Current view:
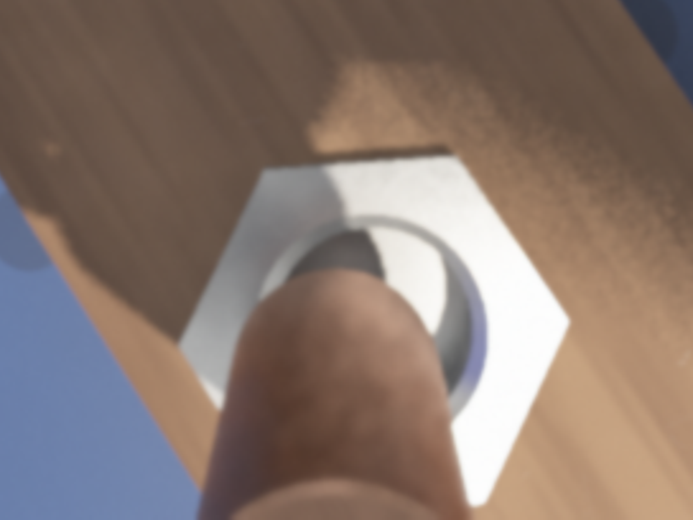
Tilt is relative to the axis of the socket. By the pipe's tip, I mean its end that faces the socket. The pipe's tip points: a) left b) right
a
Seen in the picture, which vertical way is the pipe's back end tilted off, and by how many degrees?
Down, 5°
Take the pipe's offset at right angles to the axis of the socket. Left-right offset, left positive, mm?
4.2 mm
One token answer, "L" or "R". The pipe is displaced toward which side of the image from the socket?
L
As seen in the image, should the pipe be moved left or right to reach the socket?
Right
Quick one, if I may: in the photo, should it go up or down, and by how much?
Up, 2.9 mm
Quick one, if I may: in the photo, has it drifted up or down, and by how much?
Down, 2.9 mm
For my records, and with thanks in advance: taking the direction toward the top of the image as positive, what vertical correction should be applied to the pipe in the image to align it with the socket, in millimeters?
+2.9 mm
